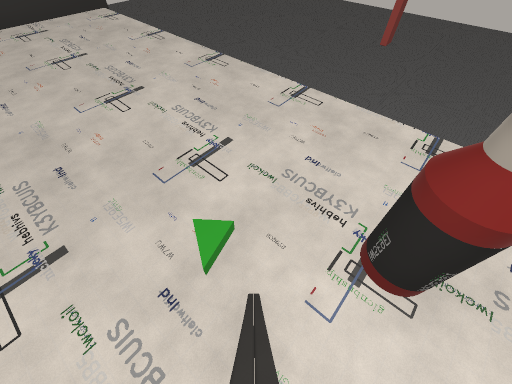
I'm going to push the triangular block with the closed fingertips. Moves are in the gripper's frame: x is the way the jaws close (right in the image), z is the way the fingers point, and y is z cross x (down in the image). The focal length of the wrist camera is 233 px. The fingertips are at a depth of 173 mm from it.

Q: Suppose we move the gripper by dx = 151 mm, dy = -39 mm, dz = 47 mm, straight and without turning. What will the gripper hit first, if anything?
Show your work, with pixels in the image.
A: Path of the gripper's tip: (253, 296) to (418, 223)
Height above the table: 8 mm to 8 mm
After 94 mm, a finger hits the bottle at (375, 257).
Answer: The bottle
